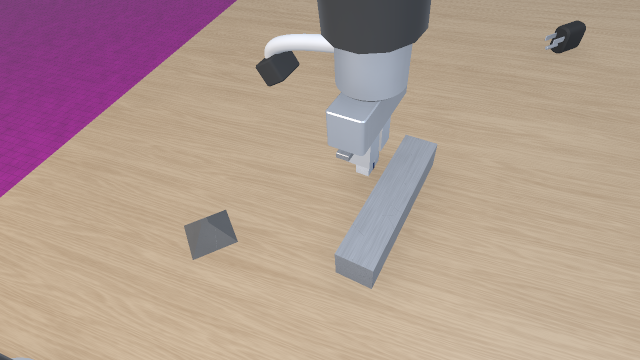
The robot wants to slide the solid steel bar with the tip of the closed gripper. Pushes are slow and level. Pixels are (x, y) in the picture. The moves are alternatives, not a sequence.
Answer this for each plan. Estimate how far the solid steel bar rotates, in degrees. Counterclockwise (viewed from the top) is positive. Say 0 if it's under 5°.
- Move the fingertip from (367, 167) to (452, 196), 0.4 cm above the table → -49
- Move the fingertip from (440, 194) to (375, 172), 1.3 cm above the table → 36
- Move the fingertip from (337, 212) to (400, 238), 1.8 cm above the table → 31
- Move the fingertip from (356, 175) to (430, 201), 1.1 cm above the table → -37
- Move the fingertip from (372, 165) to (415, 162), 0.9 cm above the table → -17
